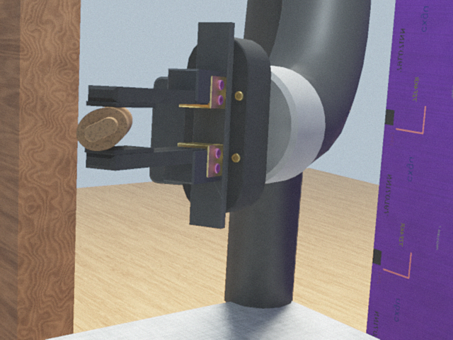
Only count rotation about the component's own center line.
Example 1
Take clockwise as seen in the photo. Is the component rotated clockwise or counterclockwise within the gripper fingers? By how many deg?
28° counterclockwise
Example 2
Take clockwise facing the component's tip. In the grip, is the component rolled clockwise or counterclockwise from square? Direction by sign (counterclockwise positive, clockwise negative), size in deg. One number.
28
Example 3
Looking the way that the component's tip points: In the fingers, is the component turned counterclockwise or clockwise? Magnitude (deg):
28° clockwise
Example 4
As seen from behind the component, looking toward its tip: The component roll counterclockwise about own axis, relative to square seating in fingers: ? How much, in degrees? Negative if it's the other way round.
-28
